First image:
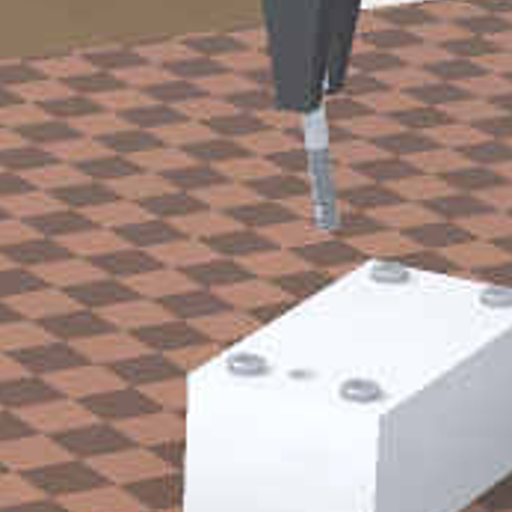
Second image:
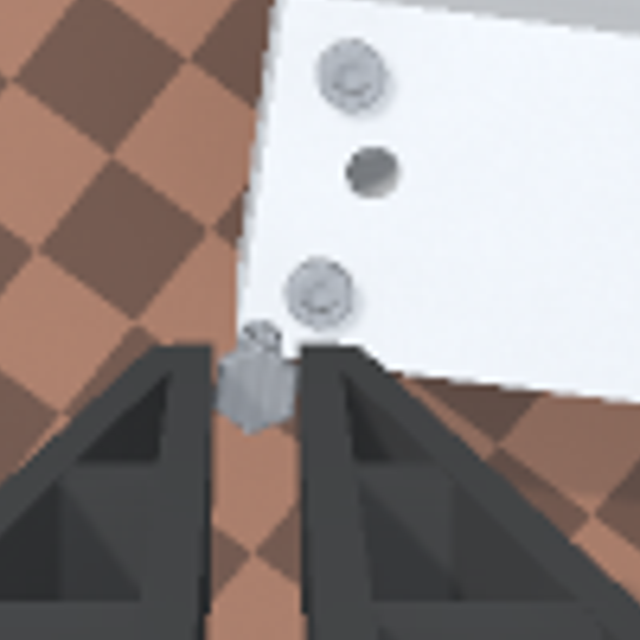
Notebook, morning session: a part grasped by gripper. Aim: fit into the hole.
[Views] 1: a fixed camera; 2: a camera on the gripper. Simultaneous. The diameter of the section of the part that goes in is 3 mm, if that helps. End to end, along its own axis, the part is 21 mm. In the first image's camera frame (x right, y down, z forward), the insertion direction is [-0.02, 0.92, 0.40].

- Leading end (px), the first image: x=328, y=227
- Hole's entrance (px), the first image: x=303, y=374
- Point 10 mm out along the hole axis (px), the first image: x=307, y=302
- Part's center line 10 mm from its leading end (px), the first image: x=318, y=150
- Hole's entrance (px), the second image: x=373, y=172
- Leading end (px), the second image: x=259, y=340
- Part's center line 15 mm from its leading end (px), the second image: x=257, y=376
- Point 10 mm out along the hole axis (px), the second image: x=379, y=209
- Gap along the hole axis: 23.6 mm
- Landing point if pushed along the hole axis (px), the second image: x=259, y=240
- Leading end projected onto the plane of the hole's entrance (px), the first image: x=319, y=402

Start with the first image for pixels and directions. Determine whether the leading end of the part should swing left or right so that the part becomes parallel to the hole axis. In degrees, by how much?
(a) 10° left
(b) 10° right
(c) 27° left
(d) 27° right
a

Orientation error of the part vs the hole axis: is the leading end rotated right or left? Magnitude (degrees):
10° right

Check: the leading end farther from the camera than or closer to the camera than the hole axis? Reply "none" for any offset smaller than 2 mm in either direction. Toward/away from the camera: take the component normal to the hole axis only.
Closer

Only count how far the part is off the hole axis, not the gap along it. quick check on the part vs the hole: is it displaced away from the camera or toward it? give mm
toward the camera, 9.5 mm

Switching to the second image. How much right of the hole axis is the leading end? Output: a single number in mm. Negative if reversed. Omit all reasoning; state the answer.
-8.7

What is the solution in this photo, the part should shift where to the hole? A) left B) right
B
